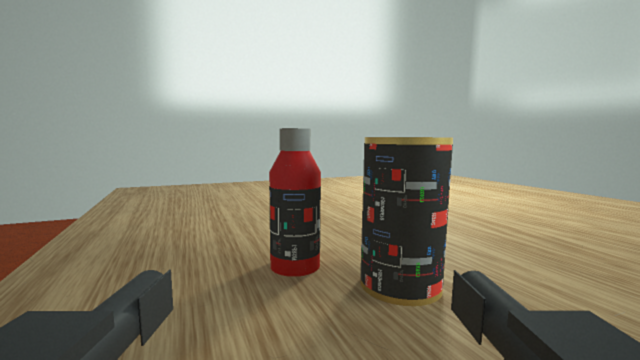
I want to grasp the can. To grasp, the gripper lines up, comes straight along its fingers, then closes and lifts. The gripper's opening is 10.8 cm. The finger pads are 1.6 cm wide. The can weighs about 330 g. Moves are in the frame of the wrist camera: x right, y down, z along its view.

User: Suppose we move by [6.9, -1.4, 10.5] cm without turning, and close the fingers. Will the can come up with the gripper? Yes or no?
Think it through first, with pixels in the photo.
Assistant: Open fingertips: [336, 218] and [484, 219]
Their height above the table: 6.3 cm
Way in: clear.
The fingers overlap it by 0.9 cm from their tips.
They meet a corner or a slope.
That's too steep for friction to hold.
Answer: No
